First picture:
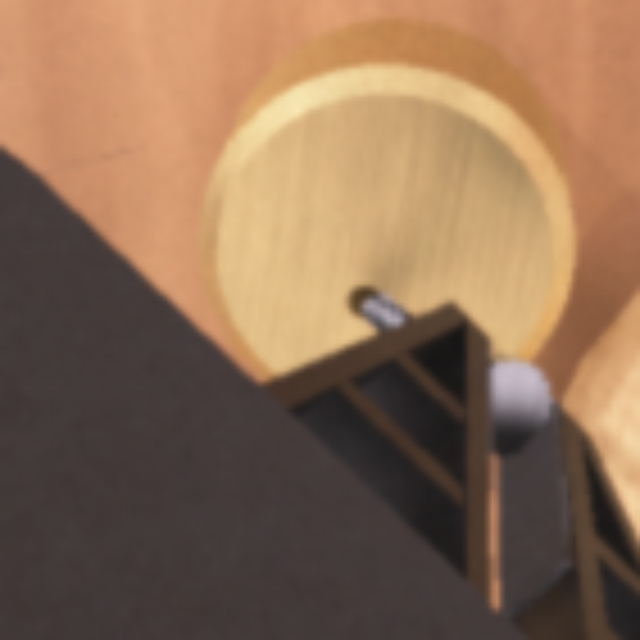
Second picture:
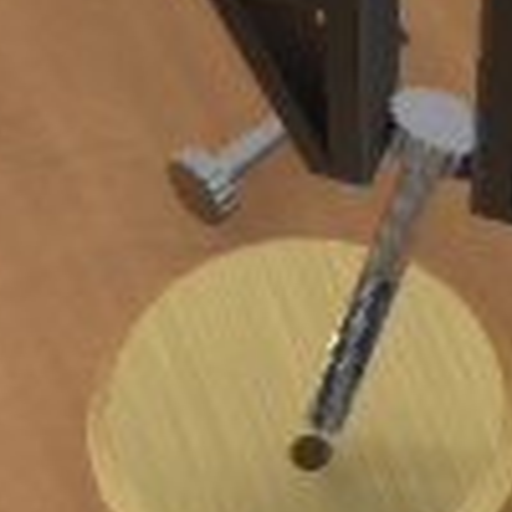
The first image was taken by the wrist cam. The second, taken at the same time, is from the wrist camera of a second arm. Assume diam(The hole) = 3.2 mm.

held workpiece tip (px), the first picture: [377, 309]
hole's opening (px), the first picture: [364, 302]
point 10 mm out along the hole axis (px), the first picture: [356, 352]
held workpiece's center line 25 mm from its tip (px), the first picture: [499, 403]
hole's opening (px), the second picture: [310, 452]
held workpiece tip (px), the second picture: [322, 423]
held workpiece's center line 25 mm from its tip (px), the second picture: [435, 138]
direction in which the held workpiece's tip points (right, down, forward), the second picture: [-0.31, 0.66, 0.68]
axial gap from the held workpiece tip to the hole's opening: 2.4 mm
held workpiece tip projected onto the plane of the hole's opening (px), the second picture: [323, 441]
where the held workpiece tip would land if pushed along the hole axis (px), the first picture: [379, 297]
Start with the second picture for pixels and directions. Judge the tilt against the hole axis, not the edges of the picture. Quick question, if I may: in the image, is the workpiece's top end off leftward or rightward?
It is off 19° rightward.
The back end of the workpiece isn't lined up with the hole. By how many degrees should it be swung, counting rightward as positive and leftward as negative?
-19°
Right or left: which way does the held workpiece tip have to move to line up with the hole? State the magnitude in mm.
left, 1.0 mm
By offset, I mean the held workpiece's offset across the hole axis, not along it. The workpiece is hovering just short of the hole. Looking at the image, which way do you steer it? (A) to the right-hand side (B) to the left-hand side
B
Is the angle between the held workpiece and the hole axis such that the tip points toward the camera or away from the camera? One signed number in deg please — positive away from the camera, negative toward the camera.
-17
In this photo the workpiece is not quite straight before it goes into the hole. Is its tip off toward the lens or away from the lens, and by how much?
Toward the lens, 17°
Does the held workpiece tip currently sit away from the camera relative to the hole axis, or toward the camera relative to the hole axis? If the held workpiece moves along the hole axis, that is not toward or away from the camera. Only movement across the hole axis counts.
away
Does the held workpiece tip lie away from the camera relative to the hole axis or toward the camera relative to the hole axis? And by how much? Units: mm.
away, 0.9 mm
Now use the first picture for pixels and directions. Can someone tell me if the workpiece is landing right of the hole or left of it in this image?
It's landing right of it.
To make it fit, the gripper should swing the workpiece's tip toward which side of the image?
Right
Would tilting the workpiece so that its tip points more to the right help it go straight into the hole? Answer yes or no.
yes
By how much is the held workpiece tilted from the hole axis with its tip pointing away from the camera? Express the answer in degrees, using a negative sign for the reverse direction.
11
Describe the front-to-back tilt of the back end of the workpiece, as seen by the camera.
Leaning toward the camera
